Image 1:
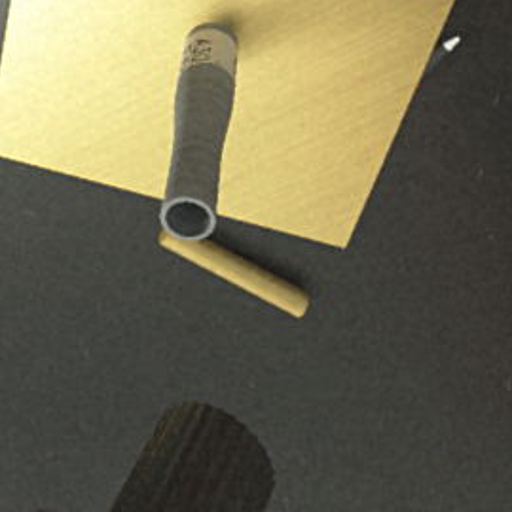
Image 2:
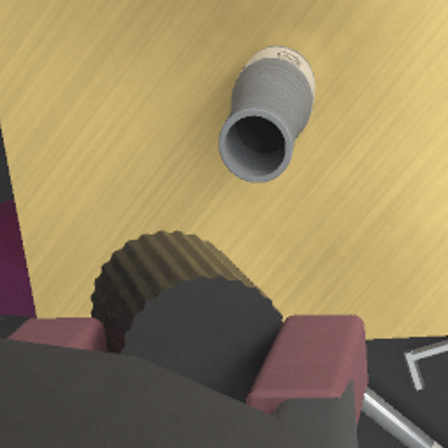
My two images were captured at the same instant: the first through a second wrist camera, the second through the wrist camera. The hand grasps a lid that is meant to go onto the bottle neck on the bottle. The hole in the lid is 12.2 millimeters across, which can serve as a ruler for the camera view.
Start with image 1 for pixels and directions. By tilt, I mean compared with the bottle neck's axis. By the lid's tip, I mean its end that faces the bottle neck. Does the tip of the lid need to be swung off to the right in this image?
No.
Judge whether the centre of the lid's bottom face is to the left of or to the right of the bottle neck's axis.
right
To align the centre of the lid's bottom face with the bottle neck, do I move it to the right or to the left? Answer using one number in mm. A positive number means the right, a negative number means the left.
-8.5
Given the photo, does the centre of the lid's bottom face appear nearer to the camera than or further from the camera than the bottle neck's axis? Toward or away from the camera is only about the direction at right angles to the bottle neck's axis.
nearer
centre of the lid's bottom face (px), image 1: (215, 453)
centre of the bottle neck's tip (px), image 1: (188, 219)
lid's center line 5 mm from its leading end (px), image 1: (200, 485)
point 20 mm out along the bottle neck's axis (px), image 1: (177, 297)
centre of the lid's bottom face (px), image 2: (168, 304)
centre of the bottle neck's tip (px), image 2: (255, 146)
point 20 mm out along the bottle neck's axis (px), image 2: (245, 174)
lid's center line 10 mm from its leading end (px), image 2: (187, 330)
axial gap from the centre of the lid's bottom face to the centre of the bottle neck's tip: 52.0 mm
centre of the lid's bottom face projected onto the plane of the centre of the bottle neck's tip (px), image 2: (215, 199)
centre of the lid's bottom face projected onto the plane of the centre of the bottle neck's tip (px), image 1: (231, 199)
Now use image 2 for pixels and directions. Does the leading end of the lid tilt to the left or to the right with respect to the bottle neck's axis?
left
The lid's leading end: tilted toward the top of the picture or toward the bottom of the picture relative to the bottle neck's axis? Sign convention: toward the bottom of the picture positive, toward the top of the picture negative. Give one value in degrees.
1
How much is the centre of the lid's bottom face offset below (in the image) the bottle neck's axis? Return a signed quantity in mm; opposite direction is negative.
8.2
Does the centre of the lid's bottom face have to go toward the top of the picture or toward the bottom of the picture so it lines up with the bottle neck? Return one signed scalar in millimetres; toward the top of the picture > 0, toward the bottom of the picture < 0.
8.2
